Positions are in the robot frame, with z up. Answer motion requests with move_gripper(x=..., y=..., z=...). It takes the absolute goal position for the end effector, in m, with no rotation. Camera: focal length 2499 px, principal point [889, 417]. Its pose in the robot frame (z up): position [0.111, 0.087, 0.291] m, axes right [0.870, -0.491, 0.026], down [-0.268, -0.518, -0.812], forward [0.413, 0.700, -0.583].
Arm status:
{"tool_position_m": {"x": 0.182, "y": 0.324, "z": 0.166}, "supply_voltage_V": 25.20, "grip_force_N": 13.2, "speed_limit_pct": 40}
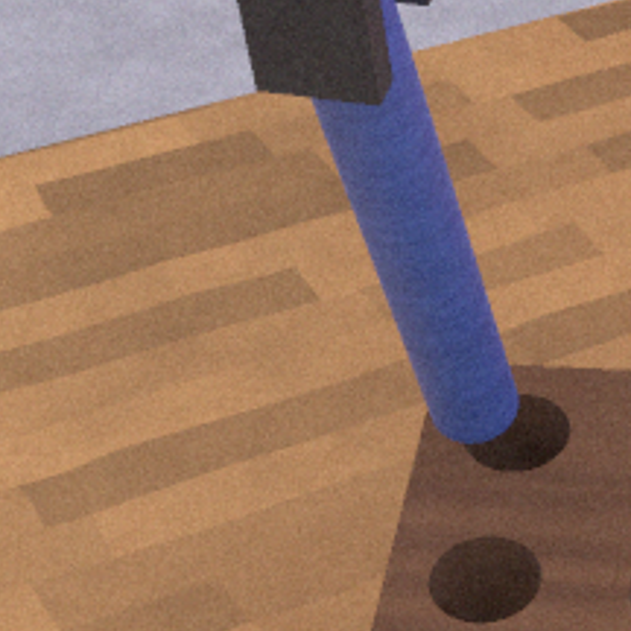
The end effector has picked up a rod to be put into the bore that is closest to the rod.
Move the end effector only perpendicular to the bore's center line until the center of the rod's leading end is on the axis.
move_gripper(x=0.187, y=0.322, z=0.166)
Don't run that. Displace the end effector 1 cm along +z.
move_gripper(x=0.182, y=0.324, z=0.176)
